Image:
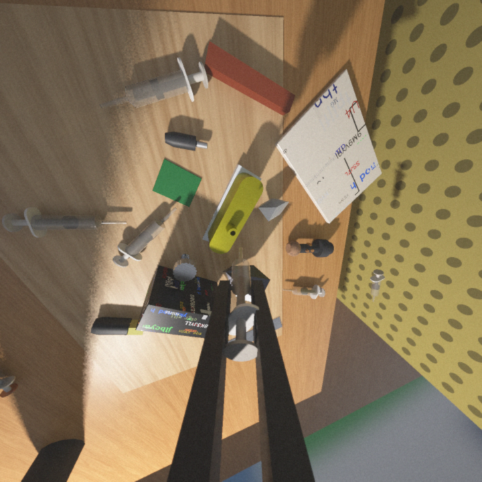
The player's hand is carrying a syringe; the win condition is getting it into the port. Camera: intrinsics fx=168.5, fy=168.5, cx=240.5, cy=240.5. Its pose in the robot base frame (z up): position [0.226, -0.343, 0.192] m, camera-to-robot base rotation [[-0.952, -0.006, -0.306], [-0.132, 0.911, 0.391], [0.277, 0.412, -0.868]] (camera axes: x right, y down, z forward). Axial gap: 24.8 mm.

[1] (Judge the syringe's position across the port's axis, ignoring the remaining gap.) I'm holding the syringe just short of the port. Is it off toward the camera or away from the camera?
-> It's off away from the camera.
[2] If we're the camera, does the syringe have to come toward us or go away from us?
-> toward us
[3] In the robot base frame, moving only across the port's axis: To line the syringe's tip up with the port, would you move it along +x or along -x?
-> +x
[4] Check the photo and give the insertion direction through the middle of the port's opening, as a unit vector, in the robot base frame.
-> [-0.03, -0.09, -1.00]
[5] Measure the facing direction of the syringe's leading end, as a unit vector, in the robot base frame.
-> [-0.26, -0.14, -0.96]
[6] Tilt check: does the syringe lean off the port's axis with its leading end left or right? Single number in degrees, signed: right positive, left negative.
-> 13.1
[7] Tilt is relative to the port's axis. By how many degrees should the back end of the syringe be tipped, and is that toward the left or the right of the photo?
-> 13.1°, toward the right.
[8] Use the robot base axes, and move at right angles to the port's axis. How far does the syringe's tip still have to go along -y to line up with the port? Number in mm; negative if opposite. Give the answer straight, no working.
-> 2.0
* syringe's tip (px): x=240, y=248
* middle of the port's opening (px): x=232, y=233
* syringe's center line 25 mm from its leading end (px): x=240, y=266
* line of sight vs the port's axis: 29.3°
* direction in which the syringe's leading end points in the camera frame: [0.00, -0.52, 0.85]
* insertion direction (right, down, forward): [-0.23, -0.49, 0.84]
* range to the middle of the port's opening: 16.7 cm
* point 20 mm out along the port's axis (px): x=237, y=243
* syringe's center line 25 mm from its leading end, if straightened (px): x=248, y=265
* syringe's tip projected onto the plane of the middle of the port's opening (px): x=235, y=235
